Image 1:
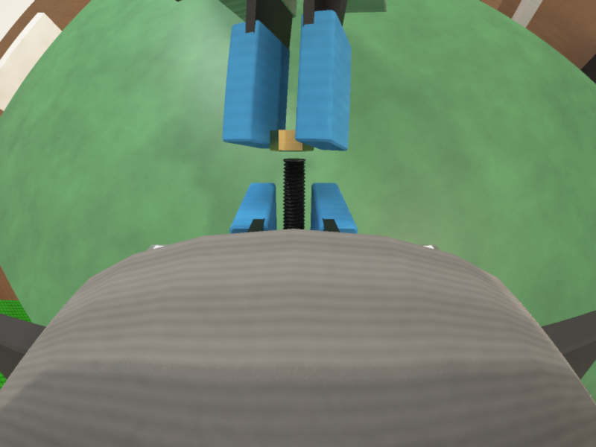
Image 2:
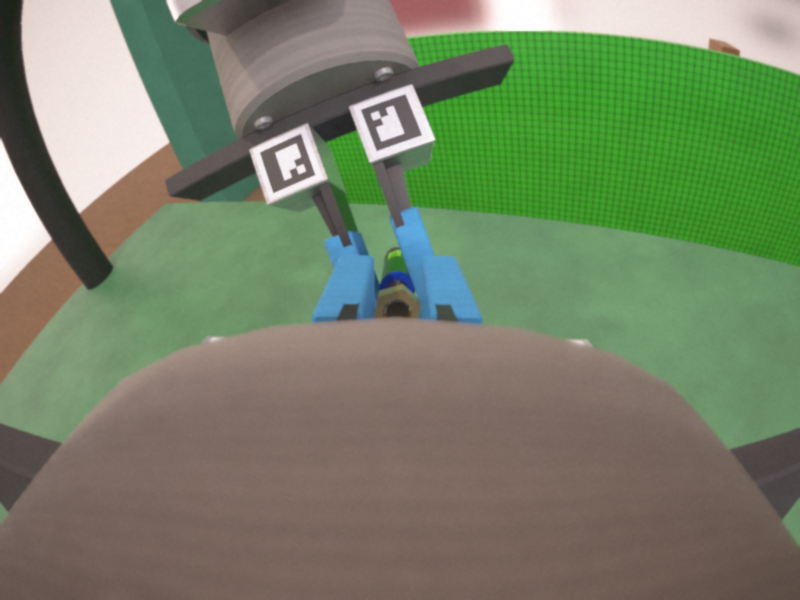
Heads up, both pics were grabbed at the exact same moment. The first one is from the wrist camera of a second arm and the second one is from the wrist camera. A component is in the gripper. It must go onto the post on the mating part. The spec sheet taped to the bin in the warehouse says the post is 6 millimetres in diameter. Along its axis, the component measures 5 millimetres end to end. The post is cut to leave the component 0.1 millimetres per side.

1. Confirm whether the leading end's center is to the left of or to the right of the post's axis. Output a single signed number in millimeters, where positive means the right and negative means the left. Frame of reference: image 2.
0.0
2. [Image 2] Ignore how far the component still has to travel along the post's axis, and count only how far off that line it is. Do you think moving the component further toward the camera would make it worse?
Yes
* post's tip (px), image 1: (294, 159)
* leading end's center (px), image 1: (291, 150)
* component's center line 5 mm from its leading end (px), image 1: (291, 130)
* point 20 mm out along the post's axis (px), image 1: (295, 82)
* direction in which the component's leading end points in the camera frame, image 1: [-0.01, 0.95, 0.30]
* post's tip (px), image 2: (397, 312)
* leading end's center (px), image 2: (397, 306)
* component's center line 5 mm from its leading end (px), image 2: (397, 313)
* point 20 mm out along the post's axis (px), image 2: (397, 344)
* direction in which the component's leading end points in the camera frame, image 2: [0.01, -0.29, 0.96]
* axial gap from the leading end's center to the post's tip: 2.2 mm
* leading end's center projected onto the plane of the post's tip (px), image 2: (397, 303)
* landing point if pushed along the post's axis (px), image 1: (291, 159)
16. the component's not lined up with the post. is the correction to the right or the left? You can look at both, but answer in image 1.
to the right
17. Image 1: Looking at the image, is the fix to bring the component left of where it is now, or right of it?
The fix is to bring it right.
